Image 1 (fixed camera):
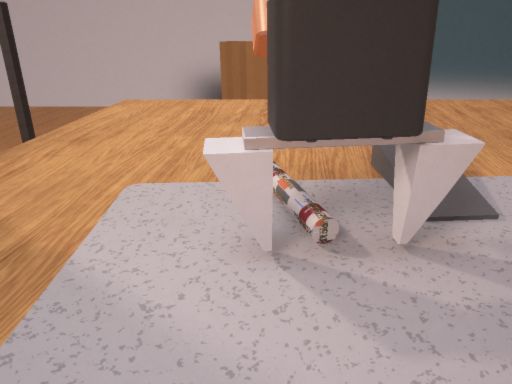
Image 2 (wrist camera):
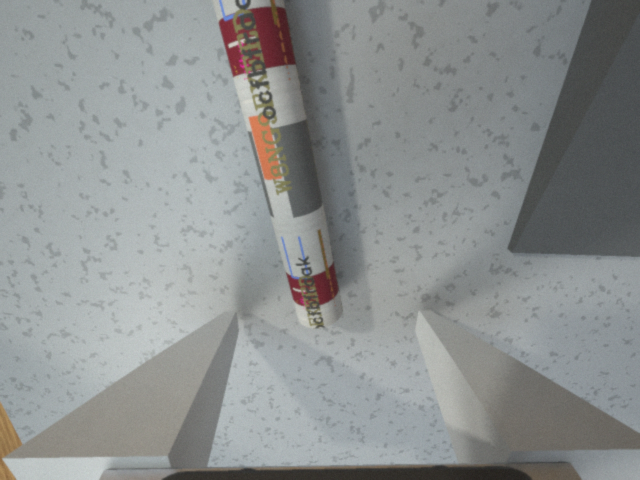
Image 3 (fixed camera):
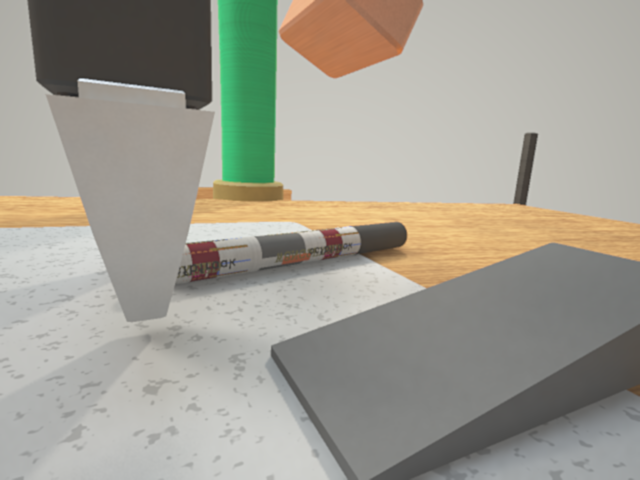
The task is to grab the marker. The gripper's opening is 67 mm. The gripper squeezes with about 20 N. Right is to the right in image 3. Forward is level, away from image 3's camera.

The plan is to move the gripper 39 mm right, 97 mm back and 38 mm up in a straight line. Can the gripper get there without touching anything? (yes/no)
yes
